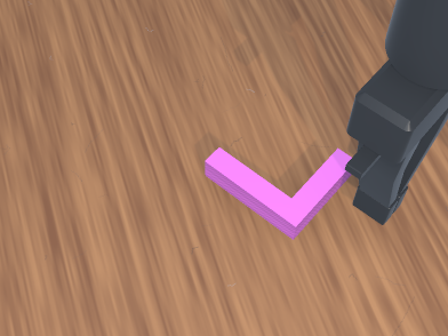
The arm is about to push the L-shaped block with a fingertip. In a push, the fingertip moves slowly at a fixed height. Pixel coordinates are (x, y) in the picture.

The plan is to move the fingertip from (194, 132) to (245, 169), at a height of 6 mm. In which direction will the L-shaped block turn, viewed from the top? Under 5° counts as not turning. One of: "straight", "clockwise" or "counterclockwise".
straight
